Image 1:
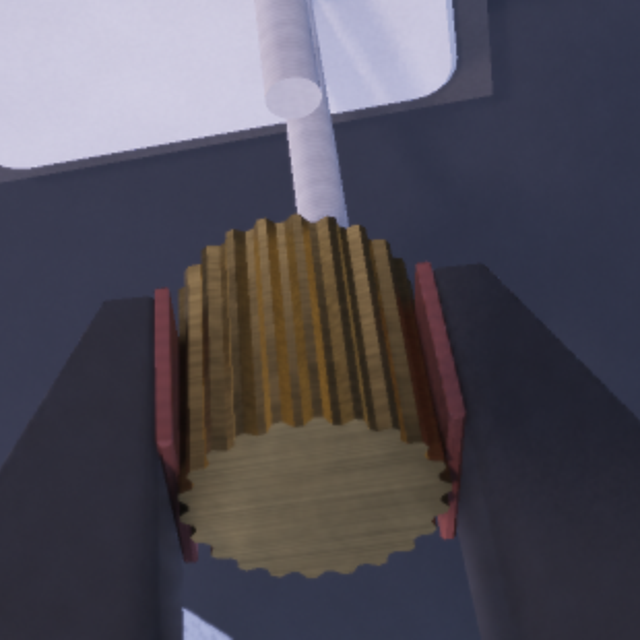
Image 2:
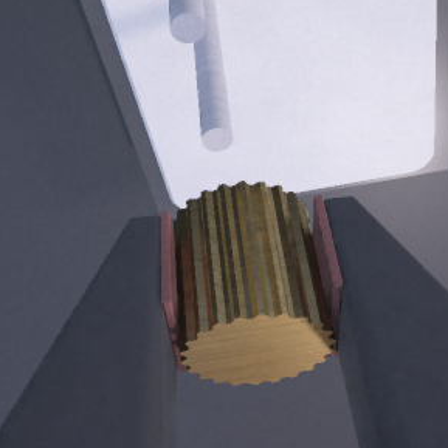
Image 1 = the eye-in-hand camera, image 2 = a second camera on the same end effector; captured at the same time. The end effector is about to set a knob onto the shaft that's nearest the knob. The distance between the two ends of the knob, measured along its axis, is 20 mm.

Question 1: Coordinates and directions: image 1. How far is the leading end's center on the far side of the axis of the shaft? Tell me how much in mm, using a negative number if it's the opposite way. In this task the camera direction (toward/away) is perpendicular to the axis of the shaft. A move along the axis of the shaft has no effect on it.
3

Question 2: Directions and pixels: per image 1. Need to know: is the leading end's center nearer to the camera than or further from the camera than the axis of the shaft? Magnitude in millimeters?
3 mm further

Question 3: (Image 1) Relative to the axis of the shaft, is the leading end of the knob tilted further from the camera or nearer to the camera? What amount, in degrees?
6° further

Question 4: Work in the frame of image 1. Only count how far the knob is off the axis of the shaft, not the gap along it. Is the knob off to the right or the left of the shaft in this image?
The left

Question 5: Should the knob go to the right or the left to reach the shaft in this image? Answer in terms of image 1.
The right
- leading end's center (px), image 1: [294, 299]
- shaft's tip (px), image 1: [293, 98]
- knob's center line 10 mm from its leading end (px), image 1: [304, 393]
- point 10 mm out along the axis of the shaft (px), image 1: [303, 174]
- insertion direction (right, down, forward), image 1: [-0.05, -0.70, 0.71]
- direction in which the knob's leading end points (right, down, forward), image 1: [-0.03, -0.63, 0.78]
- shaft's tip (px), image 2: [217, 140]
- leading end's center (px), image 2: [240, 223]
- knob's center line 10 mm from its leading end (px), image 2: [248, 283]
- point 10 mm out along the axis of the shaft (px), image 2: [221, 182]
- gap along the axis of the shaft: 21 mm
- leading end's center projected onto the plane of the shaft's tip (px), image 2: [227, 125]
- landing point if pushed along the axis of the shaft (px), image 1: [274, 122]
